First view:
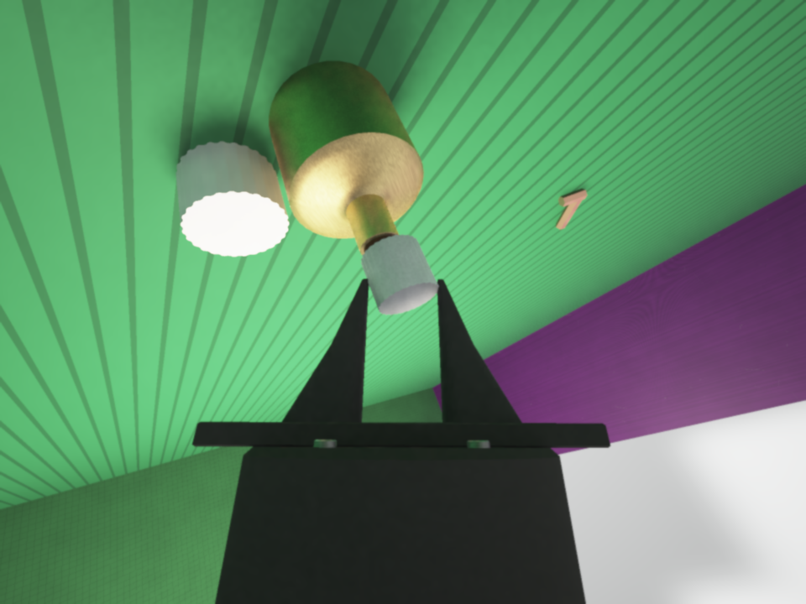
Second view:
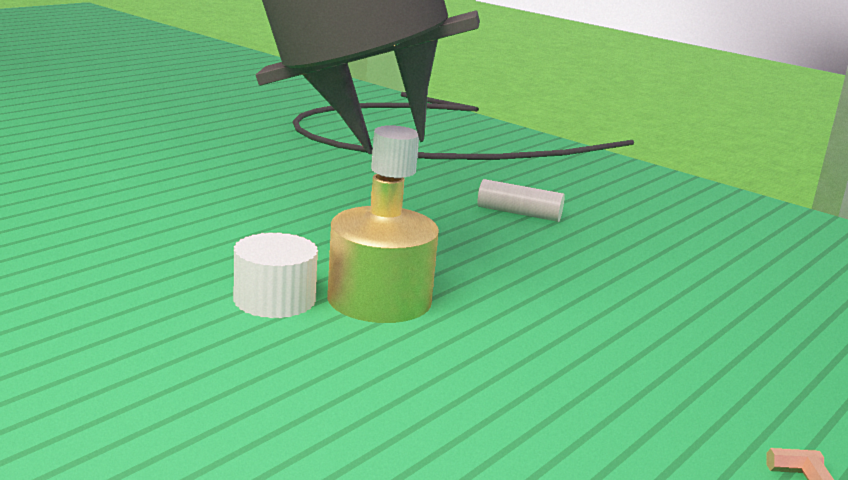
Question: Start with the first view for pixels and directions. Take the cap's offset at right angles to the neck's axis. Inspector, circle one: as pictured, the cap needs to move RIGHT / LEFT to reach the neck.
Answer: Left
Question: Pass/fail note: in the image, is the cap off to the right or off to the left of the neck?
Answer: Off to the right
